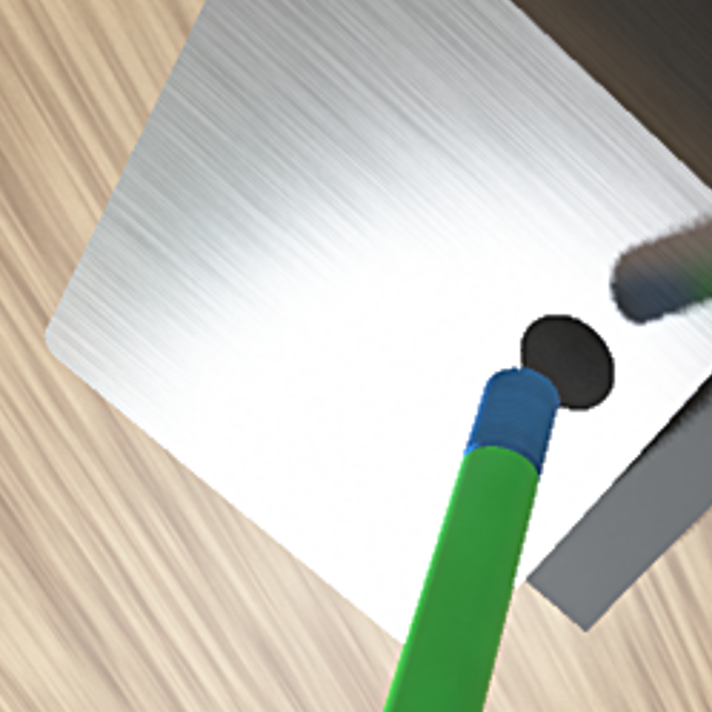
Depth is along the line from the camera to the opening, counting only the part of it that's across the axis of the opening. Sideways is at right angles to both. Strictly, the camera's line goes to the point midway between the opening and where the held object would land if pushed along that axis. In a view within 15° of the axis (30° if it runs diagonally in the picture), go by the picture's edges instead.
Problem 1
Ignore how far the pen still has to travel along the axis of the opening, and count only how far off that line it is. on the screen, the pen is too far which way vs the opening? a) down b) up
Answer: b

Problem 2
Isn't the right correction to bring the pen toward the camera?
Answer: No

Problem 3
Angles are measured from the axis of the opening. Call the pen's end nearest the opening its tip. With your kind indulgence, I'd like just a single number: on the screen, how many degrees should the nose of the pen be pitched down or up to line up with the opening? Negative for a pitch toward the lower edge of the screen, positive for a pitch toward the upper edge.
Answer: -19°
